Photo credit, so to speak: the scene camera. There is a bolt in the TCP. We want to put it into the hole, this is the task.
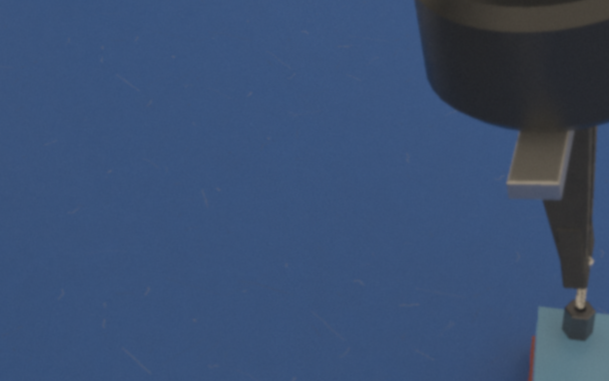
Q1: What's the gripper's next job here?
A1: It's lined up and straight, so push it straight in.
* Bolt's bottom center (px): [579, 305]
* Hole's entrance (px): [580, 308]
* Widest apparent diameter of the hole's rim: 13 px
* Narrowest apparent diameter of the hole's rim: 9 px
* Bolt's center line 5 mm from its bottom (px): [581, 294]
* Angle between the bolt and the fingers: 10°
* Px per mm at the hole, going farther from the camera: 2.1
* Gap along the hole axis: 1.3 mm
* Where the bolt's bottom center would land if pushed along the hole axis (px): [579, 308]
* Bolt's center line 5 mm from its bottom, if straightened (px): [581, 294]
